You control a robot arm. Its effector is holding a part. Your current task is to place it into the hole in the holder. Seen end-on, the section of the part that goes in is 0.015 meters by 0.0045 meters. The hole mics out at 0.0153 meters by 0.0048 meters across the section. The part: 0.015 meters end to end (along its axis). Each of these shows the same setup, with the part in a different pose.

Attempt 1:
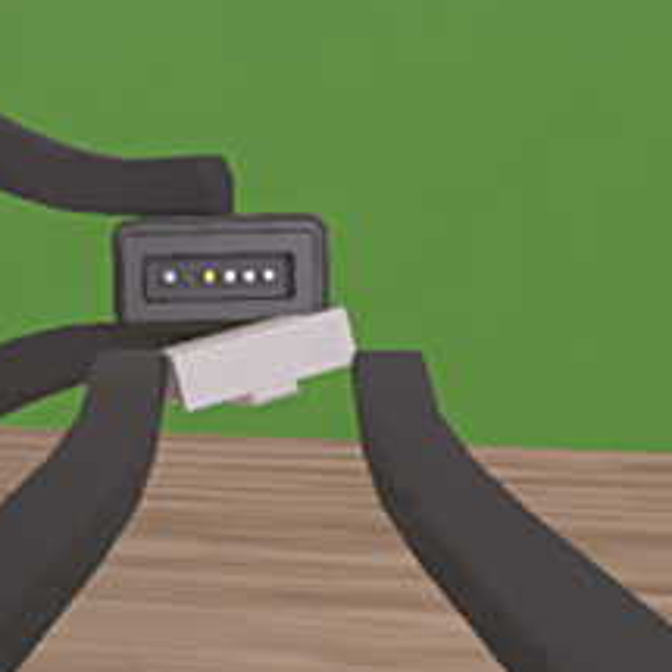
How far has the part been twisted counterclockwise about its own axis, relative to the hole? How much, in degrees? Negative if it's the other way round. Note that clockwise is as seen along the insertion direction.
13.2

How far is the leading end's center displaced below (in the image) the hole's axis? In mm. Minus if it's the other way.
7.6

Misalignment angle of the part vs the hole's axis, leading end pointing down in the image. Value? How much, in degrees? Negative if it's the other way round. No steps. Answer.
4.6

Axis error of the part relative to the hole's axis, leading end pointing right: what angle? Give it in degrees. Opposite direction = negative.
-17.3

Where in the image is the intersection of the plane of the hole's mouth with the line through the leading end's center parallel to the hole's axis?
[220, 352]

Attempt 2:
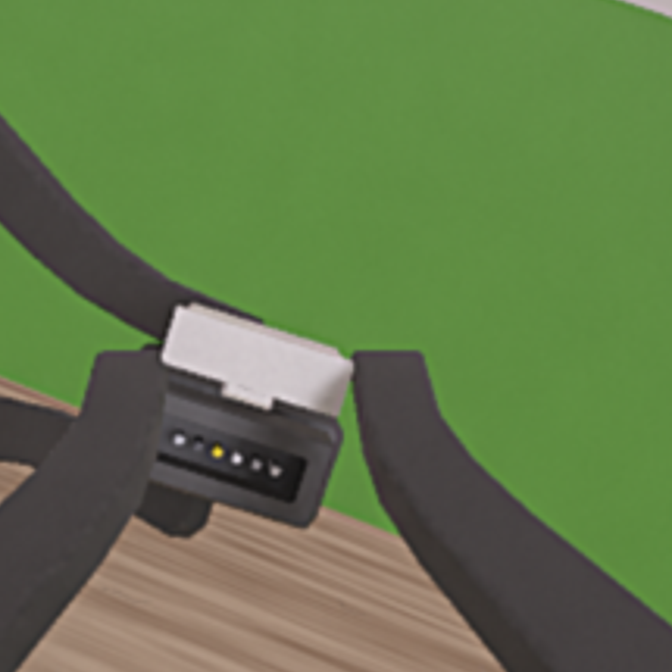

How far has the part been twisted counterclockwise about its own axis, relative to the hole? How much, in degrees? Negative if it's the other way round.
0.8

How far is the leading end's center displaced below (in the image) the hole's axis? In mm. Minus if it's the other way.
-10.9

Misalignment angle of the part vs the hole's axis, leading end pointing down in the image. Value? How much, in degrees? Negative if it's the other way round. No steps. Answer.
2.4

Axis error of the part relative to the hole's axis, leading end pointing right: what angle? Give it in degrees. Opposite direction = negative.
2.5

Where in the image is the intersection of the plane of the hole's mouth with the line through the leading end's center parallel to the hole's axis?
[257, 347]

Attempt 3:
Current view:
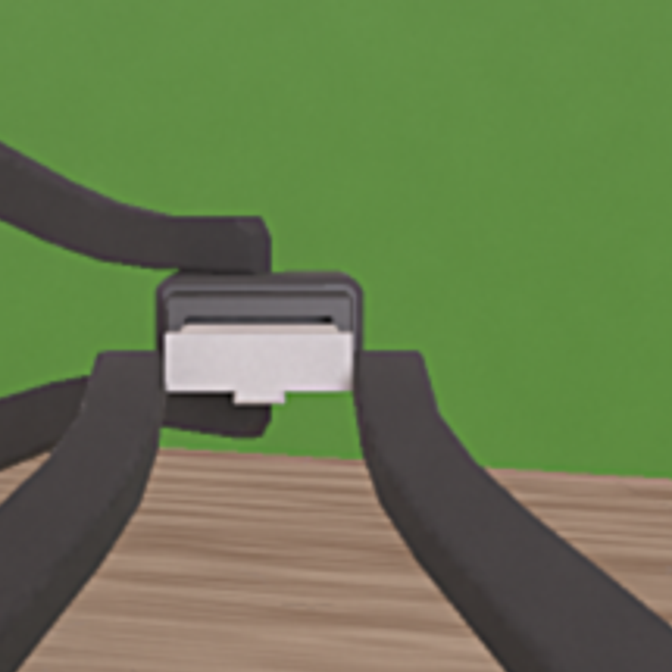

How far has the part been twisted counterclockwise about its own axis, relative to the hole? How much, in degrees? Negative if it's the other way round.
0.0

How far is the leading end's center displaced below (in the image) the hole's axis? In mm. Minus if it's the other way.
0.0

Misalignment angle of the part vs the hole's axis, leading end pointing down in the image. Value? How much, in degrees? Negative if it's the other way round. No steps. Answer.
0.0

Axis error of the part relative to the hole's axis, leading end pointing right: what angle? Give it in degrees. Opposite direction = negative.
0.0

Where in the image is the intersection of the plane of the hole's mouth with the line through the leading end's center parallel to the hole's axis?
[259, 338]

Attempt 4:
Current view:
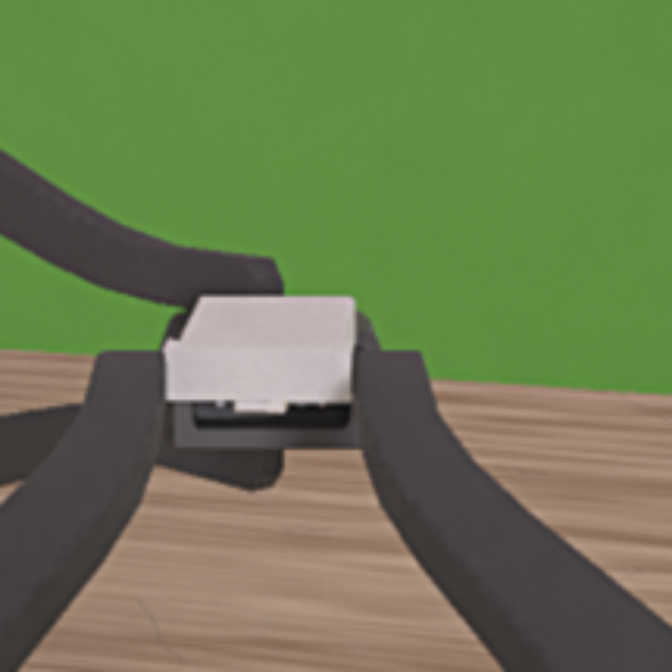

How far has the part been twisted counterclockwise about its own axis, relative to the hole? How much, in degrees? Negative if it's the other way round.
1.4

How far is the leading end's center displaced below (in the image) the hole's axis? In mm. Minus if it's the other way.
-8.8

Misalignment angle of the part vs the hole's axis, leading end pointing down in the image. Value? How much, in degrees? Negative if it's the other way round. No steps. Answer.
-10.5

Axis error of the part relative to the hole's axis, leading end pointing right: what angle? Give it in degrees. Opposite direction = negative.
7.2

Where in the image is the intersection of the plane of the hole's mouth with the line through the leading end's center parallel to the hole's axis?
[277, 316]

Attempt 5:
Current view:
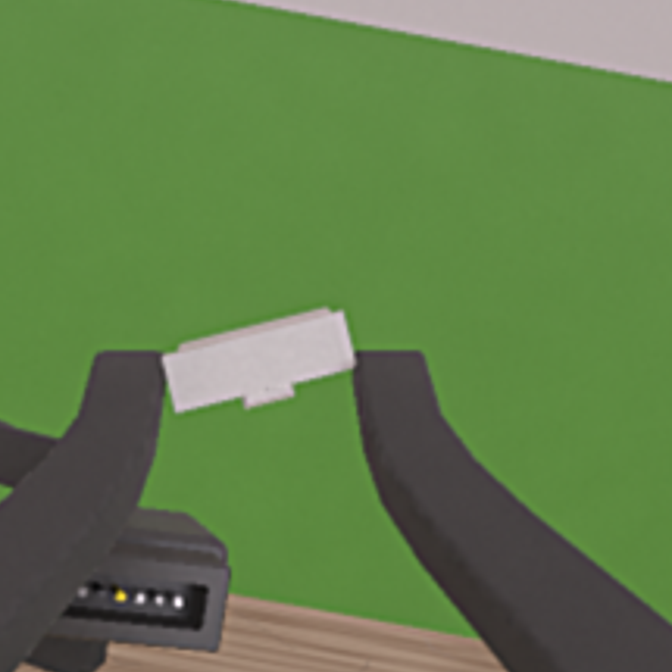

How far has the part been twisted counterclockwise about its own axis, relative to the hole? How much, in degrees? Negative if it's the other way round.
23.2

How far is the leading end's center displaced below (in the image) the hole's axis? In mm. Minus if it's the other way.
-26.3

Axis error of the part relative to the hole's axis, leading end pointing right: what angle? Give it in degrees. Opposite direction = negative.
14.4

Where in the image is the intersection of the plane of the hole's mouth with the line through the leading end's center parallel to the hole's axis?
[236, 340]

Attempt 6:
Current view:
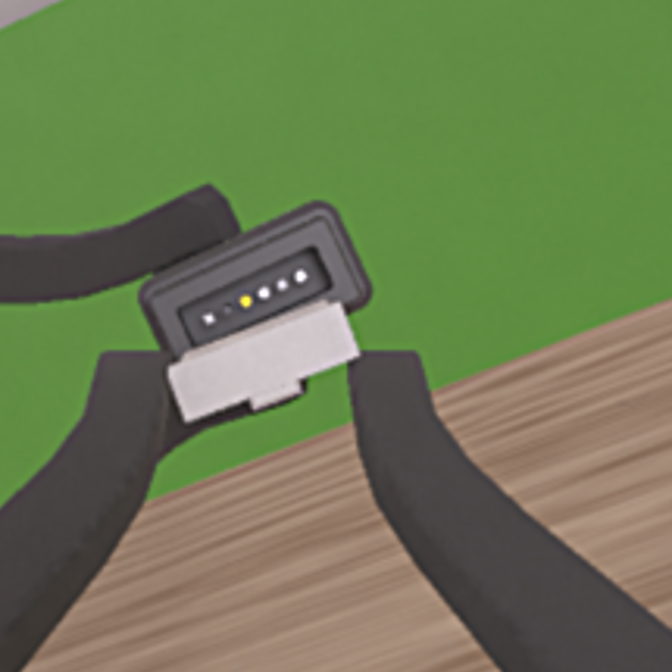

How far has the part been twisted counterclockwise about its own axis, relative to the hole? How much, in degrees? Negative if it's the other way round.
-4.0

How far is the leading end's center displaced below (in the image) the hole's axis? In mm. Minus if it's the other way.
4.7

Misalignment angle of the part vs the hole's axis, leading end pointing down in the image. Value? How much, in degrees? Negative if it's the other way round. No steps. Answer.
0.0

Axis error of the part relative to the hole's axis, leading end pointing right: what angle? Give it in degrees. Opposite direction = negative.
0.0

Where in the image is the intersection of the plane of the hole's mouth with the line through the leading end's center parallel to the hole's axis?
[262, 345]
